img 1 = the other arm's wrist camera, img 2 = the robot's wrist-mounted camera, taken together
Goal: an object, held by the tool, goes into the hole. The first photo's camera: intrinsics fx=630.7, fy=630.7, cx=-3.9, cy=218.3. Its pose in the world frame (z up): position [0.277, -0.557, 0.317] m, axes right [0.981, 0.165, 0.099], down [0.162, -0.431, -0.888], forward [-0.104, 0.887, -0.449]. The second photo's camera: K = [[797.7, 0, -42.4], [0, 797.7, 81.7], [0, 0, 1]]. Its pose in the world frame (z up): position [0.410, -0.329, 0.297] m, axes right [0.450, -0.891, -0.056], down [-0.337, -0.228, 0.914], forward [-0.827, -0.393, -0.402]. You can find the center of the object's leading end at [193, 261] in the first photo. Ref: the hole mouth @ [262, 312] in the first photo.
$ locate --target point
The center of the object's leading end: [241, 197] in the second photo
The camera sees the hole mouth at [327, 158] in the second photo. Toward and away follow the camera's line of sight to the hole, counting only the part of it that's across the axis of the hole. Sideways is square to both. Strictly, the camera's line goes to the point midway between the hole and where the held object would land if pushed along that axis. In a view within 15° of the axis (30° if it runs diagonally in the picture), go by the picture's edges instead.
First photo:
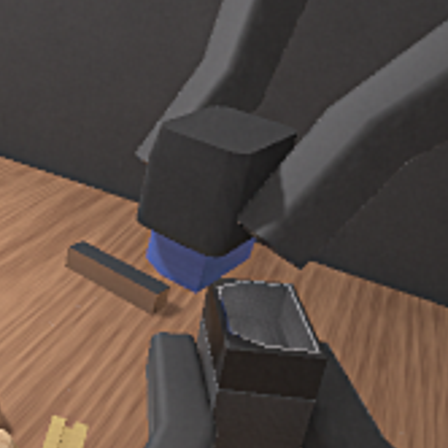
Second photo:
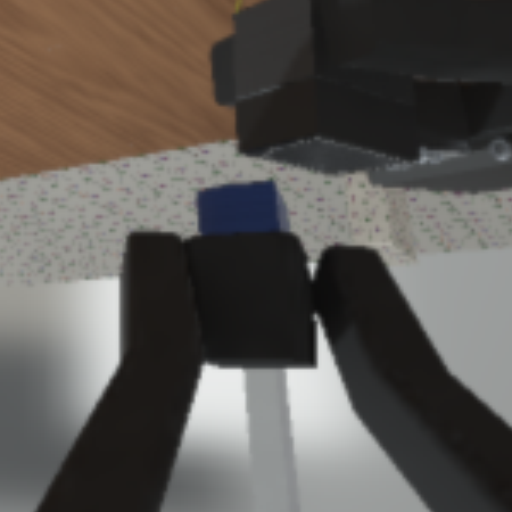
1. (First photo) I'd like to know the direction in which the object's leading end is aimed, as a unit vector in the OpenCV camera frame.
[-0.08, 0.88, 0.47]
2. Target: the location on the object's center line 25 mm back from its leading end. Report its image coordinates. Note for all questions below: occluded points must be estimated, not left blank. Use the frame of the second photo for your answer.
[255, 339]
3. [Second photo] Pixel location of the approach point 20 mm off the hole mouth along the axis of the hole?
[335, 274]
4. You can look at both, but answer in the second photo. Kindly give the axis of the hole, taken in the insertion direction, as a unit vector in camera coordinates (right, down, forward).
[0.08, -0.94, 0.32]
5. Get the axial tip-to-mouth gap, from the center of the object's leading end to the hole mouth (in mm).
6.3 mm
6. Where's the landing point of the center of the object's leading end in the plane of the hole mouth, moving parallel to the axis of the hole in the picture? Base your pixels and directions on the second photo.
[240, 163]
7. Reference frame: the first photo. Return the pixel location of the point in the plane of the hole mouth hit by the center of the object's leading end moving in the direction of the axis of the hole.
[189, 286]
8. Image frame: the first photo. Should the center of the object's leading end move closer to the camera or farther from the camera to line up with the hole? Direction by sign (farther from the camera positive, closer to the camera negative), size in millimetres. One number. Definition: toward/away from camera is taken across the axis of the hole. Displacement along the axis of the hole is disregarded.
-3.5
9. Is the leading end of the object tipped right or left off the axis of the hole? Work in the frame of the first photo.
Left
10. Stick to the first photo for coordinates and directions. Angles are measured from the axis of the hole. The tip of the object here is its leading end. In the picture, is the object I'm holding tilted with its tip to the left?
Yes
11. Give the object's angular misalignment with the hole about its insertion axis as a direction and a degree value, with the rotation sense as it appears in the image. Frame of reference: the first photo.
clockwise 37 deg
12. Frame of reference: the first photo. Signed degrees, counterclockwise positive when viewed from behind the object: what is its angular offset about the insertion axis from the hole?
-37
